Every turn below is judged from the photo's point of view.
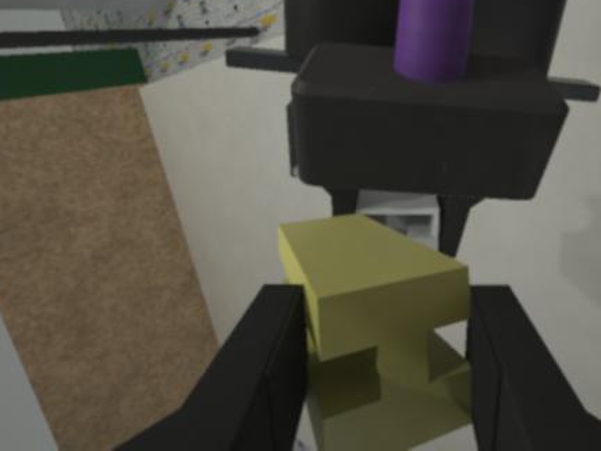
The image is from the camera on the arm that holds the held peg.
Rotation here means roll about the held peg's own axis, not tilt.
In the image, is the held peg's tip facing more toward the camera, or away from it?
away
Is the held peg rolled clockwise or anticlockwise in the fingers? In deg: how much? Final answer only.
anticlockwise, 4°
